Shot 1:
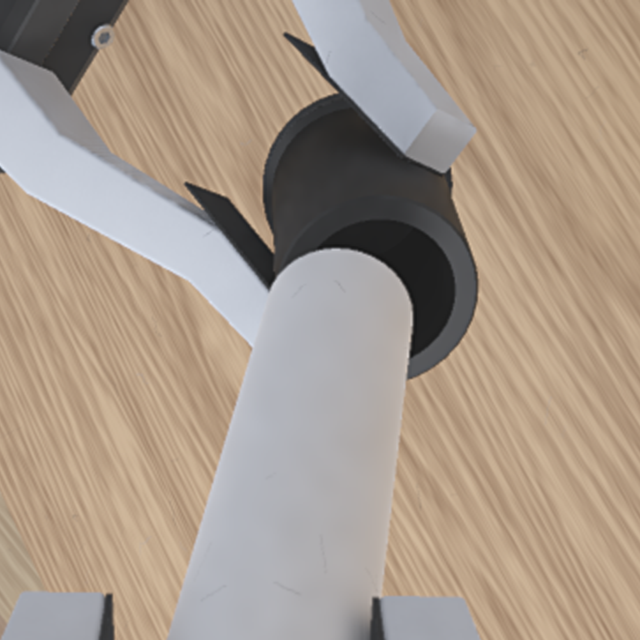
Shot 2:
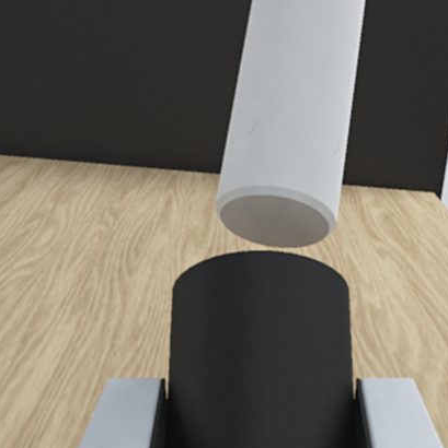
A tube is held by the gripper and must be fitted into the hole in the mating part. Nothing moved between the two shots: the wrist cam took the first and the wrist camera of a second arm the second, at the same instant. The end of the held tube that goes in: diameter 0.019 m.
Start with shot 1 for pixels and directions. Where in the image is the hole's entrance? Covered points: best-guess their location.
[377, 294]
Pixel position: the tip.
[339, 313]
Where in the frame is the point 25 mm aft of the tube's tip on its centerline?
[319, 411]
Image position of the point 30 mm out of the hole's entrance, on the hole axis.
[395, 389]
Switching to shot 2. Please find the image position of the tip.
[274, 222]
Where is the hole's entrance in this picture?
[260, 293]
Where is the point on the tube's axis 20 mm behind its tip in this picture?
[291, 114]
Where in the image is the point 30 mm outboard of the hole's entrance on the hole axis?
[260, 136]
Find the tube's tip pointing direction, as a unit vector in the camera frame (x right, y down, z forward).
[-0.14, 0.92, -0.36]
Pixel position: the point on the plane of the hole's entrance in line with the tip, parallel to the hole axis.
[274, 276]
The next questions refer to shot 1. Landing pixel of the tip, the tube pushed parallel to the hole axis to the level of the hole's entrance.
[335, 286]
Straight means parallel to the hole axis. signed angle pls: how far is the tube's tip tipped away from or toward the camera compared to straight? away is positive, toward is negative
-3.0°
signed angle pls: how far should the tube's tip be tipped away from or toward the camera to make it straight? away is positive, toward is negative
+3.0°
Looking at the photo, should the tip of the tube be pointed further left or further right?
It should be pointed further left.
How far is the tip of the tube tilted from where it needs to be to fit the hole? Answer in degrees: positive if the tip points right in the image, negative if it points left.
+8.6°
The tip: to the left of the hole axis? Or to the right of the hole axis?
Left
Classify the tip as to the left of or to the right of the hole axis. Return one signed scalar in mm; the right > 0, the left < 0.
-5.3
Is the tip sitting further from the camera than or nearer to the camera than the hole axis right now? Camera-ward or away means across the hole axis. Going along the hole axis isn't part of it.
Nearer
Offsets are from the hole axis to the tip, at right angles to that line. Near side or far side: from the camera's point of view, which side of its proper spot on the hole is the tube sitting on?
Near side
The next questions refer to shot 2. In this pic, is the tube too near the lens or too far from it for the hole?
Too near
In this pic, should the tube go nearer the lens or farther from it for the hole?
Farther
